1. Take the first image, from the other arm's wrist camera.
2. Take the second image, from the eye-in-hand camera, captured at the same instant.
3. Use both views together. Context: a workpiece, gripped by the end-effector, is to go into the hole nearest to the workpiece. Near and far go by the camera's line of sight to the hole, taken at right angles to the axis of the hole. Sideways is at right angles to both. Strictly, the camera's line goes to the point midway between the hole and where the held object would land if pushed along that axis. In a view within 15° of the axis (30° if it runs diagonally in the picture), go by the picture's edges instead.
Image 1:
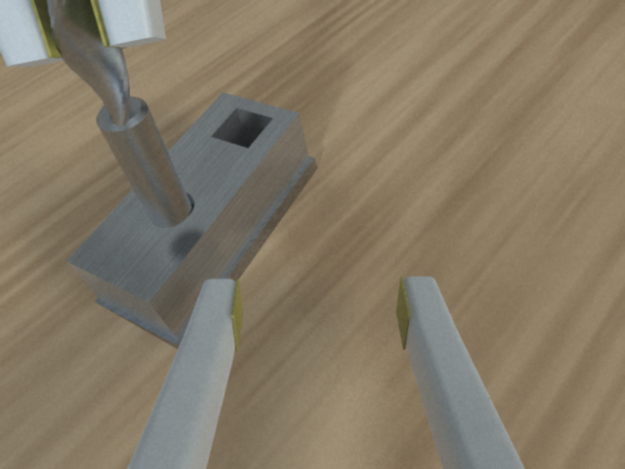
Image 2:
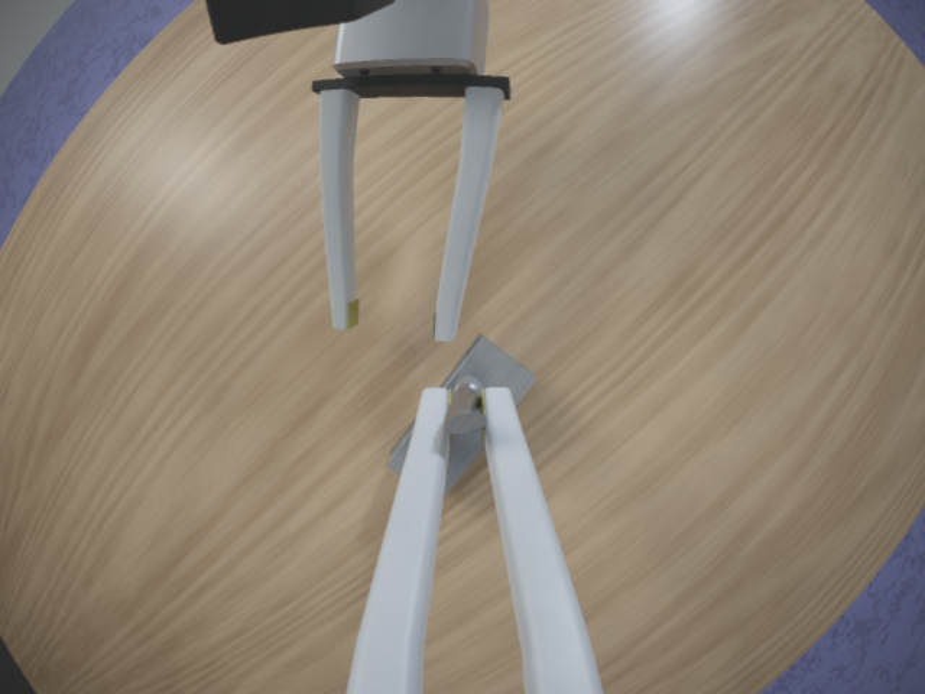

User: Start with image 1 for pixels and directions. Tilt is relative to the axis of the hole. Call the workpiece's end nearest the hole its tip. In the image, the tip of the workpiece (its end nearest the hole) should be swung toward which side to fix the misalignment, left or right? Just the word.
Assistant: right
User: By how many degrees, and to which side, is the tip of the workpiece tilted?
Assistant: 1.9° to the left
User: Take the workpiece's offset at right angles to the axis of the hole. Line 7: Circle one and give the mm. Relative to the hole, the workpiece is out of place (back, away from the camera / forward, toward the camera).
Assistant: Forward, toward the camera, 9.2 mm
